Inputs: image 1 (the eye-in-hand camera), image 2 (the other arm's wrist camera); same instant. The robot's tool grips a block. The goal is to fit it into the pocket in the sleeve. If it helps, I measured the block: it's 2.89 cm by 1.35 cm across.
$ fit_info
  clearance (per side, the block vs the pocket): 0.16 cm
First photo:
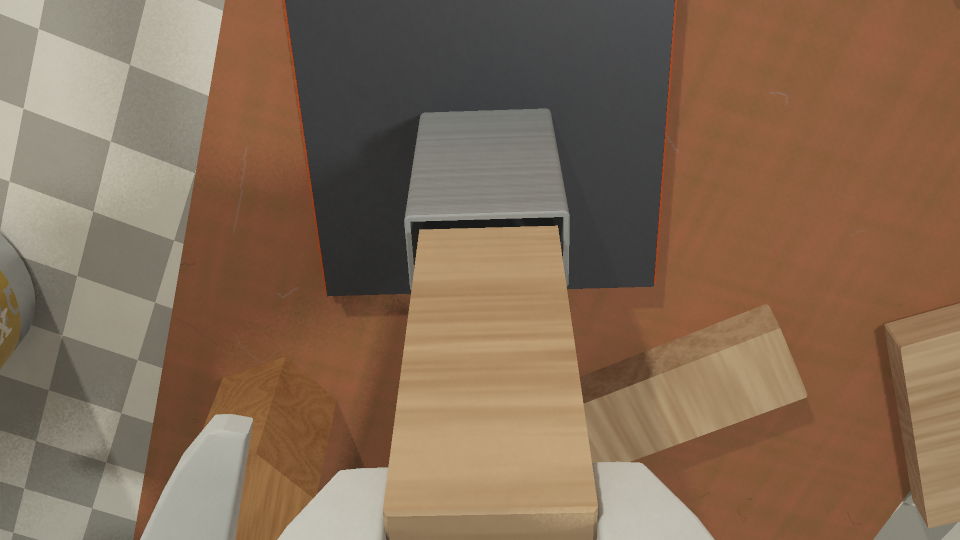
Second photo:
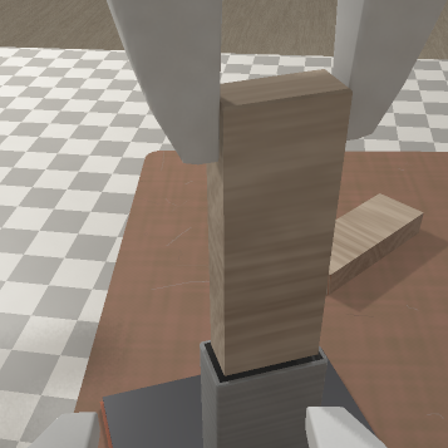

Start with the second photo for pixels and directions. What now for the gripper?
It's lined up and straight, so slide it straight in.
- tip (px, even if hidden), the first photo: [489, 254]
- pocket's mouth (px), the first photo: [488, 253]
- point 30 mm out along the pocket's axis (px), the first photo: [489, 334]
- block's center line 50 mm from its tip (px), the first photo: [490, 404]
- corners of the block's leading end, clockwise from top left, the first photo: [422, 230], [554, 226], [554, 277], [426, 280]
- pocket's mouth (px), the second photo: [262, 351]
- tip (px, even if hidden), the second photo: [263, 350]
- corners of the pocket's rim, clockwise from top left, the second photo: [203, 343], [301, 322], [323, 359], [220, 383]
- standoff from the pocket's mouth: 0 mm
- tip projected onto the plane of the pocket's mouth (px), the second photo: [263, 350]
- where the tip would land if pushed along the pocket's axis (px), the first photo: [489, 253]
